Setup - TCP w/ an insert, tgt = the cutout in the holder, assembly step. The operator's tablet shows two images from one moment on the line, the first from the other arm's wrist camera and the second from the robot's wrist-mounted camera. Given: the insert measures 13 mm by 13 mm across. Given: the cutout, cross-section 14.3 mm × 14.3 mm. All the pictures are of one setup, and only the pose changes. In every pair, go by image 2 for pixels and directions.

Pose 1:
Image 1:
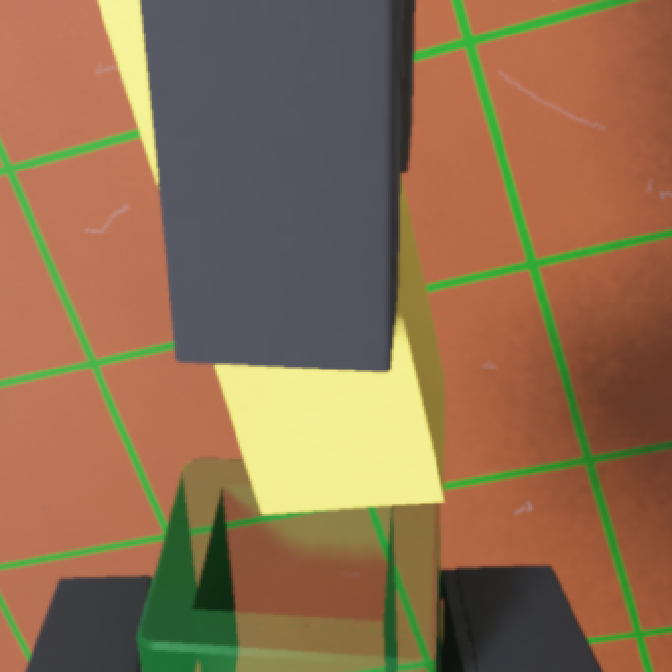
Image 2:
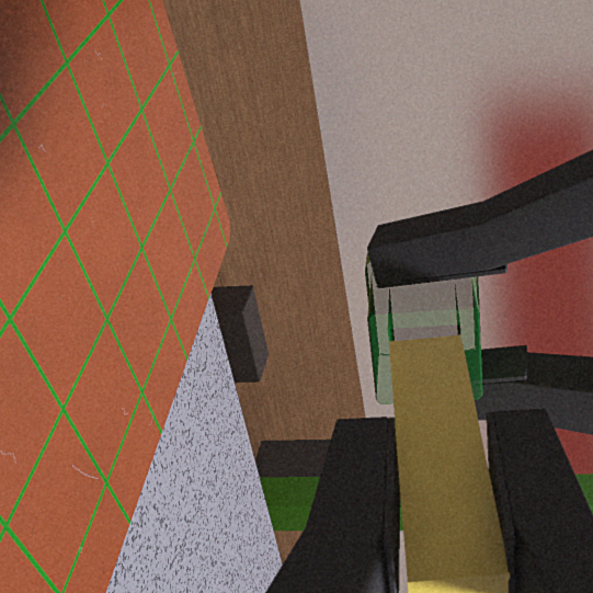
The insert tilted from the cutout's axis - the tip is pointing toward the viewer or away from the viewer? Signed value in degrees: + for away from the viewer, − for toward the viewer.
-9

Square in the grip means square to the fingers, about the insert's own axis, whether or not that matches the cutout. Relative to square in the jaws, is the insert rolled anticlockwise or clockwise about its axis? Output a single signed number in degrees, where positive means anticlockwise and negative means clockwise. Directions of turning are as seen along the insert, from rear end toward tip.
0

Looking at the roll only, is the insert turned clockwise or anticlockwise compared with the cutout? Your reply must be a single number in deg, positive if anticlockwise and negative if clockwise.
0

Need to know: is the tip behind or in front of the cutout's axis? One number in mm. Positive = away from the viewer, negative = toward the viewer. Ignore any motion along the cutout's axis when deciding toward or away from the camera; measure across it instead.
-5.2

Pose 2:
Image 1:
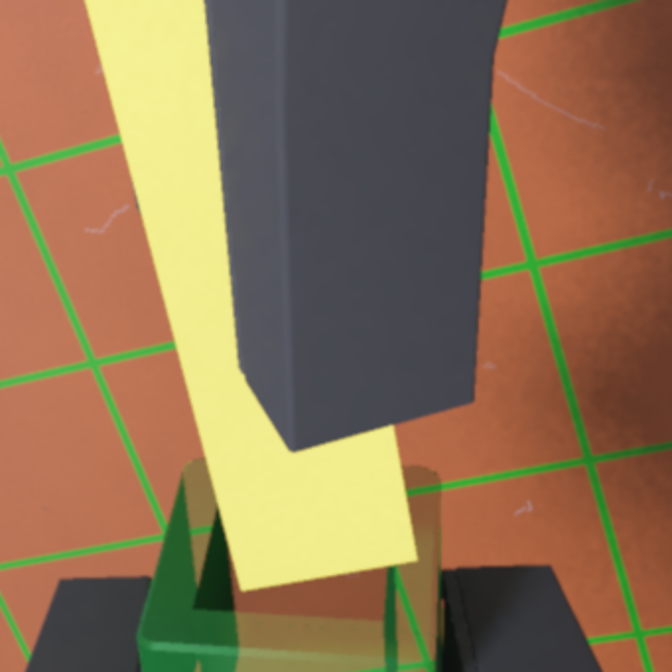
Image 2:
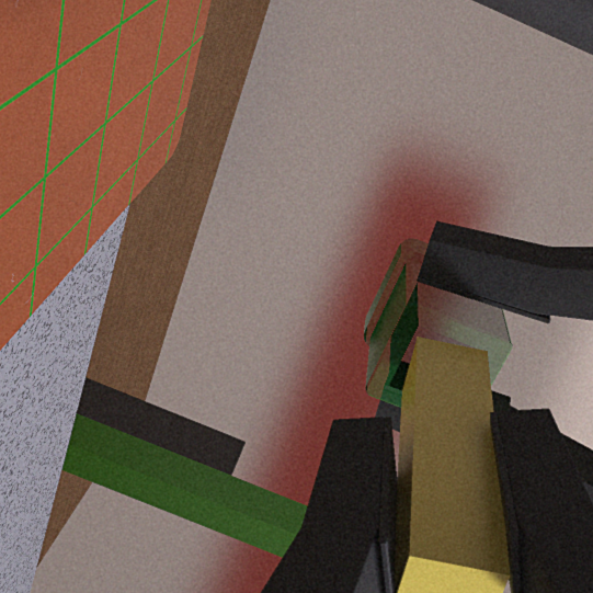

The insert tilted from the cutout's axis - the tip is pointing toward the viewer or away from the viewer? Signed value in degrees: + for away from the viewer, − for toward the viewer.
-6

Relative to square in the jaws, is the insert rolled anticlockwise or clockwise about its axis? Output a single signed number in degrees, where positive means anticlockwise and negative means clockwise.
-16

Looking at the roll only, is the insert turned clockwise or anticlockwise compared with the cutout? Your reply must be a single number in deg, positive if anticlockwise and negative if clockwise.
11

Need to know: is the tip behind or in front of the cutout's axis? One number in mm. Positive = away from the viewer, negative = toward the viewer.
-1.7

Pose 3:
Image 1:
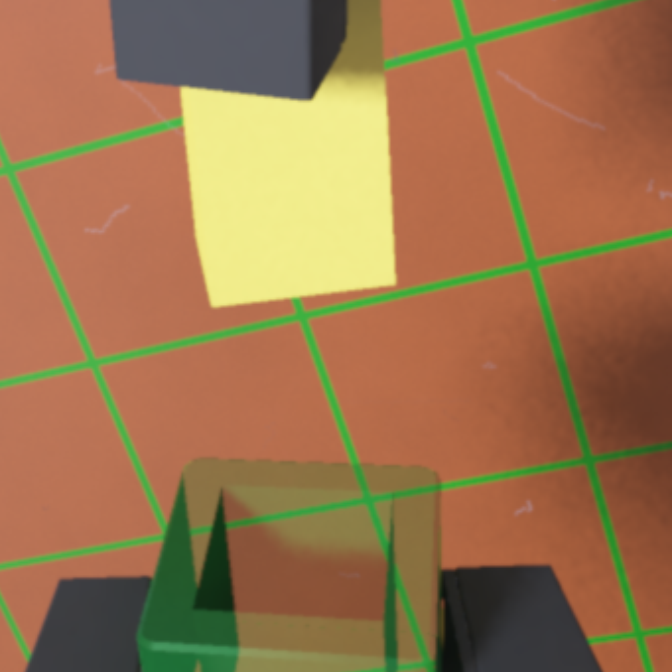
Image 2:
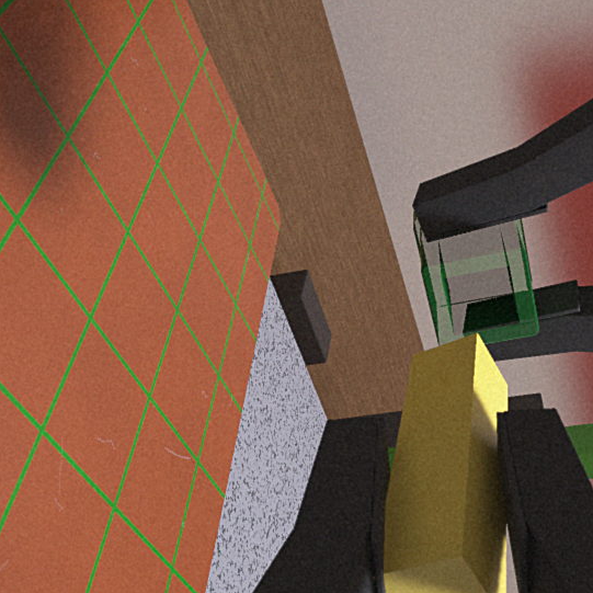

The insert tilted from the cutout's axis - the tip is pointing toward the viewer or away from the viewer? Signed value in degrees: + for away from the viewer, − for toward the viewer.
-2

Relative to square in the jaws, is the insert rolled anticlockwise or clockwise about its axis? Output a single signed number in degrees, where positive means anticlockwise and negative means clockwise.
24

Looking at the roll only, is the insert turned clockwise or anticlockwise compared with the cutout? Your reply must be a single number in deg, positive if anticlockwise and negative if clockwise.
15

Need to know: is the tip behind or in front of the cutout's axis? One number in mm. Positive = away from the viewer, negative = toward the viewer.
0.1
